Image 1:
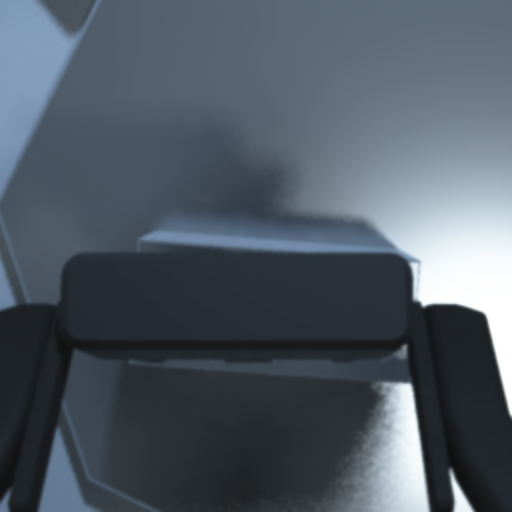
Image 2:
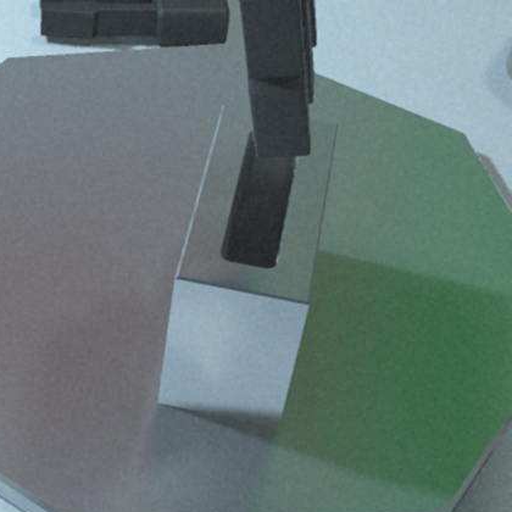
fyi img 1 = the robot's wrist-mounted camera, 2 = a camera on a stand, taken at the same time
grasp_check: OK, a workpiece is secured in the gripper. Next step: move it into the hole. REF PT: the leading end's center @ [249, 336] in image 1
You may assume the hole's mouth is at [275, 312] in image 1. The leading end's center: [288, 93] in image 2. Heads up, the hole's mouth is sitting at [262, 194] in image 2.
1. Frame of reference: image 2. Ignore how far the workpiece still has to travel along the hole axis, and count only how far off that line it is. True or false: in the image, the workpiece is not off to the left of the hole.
True
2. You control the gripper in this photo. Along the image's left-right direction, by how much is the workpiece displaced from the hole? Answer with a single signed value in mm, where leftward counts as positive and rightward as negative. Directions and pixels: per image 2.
-0.9 mm
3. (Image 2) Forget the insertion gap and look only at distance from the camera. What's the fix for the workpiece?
Move it away from the camera.
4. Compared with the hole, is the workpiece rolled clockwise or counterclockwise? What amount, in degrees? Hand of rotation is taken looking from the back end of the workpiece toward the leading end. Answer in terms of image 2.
counterclockwise, 4°
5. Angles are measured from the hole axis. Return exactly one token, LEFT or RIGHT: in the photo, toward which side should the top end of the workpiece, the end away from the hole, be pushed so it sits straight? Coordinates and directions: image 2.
RIGHT
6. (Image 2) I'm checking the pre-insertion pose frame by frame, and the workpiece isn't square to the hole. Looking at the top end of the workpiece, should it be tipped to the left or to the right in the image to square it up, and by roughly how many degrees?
To the right, about 13°
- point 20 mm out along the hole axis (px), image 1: [276, 328]
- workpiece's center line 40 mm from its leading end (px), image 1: [239, 306]
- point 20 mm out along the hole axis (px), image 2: [280, 100]
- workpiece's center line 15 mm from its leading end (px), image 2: [281, 11]
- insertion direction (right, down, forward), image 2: [0.00, 0.71, 0.71]
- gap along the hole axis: 24.2 mm
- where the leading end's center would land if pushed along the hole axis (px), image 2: [264, 210]
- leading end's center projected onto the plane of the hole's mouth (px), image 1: [251, 316]
